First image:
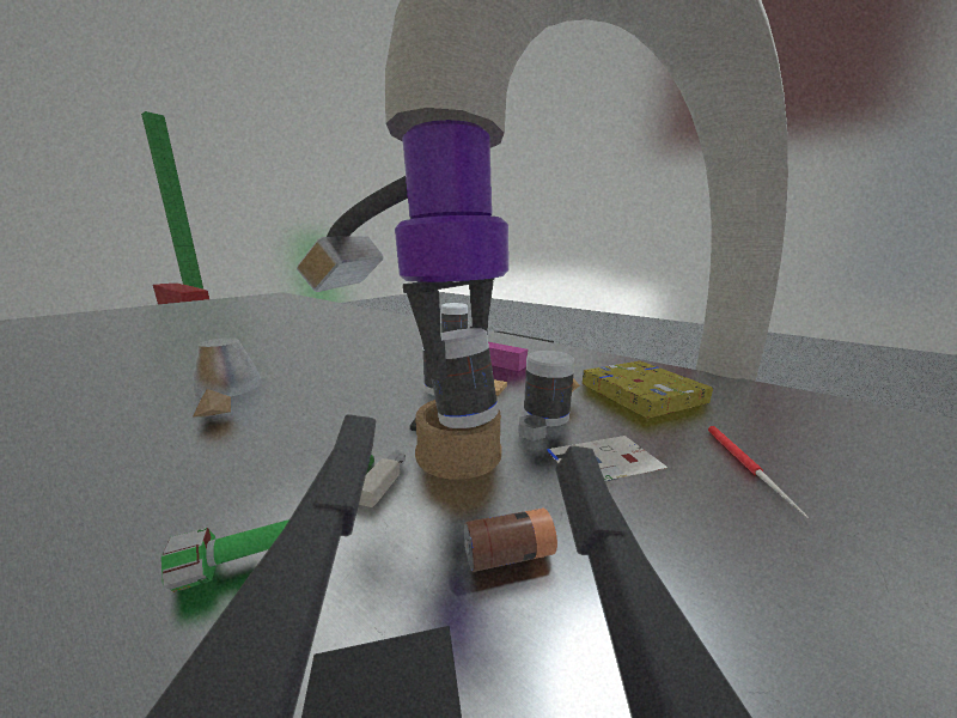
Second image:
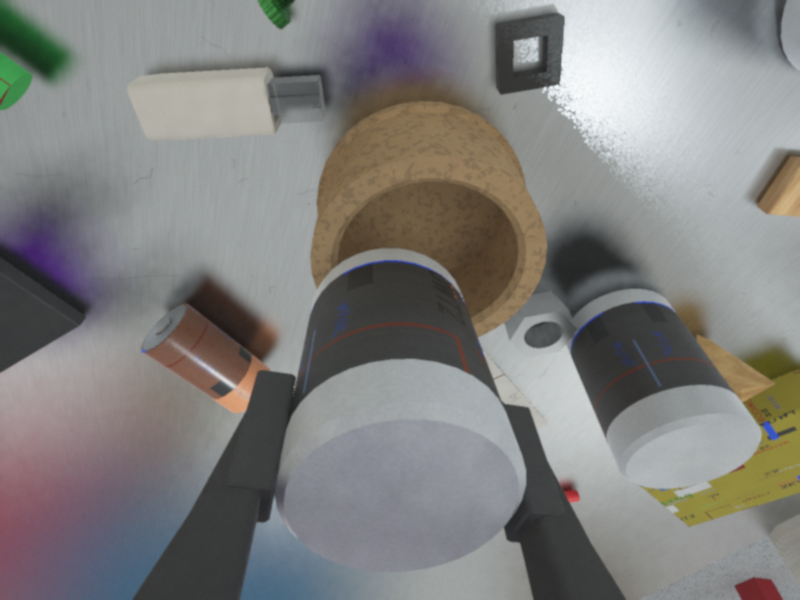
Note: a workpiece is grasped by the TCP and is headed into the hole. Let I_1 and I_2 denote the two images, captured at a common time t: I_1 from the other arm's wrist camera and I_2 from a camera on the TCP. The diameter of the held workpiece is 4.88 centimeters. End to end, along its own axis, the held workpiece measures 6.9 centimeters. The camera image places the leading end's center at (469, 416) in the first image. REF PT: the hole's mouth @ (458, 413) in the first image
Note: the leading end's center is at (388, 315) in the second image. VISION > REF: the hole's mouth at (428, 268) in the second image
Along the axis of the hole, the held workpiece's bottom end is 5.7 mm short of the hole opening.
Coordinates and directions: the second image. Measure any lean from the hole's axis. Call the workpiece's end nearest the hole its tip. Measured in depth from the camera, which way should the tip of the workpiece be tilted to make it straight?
Toward the camera
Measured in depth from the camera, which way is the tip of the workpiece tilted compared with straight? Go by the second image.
Away from the camera
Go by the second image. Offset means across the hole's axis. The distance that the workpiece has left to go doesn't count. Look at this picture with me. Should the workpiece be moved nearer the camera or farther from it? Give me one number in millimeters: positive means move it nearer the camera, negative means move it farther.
+13.5 mm
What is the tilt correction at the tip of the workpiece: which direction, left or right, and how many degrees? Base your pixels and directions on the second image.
Right, 3°
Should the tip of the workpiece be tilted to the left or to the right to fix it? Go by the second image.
The tip should be tilted to the right.
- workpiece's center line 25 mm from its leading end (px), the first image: (464, 387)
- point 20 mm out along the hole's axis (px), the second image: (433, 311)
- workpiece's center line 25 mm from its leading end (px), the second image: (392, 363)
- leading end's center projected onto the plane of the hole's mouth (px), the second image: (388, 303)
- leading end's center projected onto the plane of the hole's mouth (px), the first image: (469, 422)
